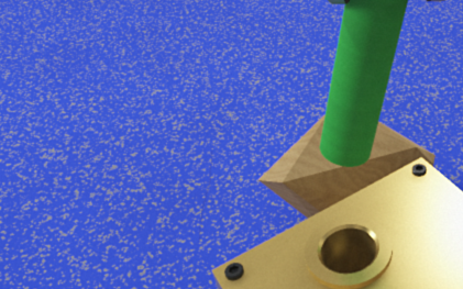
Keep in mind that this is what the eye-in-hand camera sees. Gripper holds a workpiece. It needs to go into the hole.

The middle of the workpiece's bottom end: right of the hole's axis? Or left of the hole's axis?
Right
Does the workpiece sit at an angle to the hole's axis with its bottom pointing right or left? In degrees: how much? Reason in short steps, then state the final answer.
Bottom at (345, 149)
50 mm back along its center line: (374, 11)
If it were straight, that would be at (331, 11)
The difference has a component of 43.2 px right
At about 3.67 px/mm, that's 43.2 / 3.67 = 11.8 mm
Its top leans asin(11.8 / 50) = 14° that way, so its bottom points left
Final answer: Left, 14 deg
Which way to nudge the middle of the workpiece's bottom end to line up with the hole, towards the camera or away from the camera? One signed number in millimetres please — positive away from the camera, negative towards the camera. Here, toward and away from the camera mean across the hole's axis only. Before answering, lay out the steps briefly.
Bottom at (345, 149), hole at (348, 247)
Gap along the axis ≈ 25.1 mm
Pushed straight in, it lands at (350, 203)
Its miss has a component of 44.2 px away from the camera
Scale that way ≈ 2.27 px/mm
Offset = 44.2 / 2.27 = 19.5 mm
Final answer: -19.5
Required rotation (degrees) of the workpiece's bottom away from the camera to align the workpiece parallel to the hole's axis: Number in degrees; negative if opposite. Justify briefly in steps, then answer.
If it were straight, the workpiece would be seen about 49° from end-on
It's seen about 51° from end-on
Its top leans 51 - 49 = 2° away from the camera, so its bottom points towards the camera
Final answer: +2
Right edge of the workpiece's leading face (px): (370, 151)
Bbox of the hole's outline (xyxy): [320, 226, 376, 271]
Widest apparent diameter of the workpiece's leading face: 52 px
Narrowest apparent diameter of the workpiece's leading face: 32 px
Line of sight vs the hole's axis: 39 deg
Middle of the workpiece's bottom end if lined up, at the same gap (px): (342, 193)
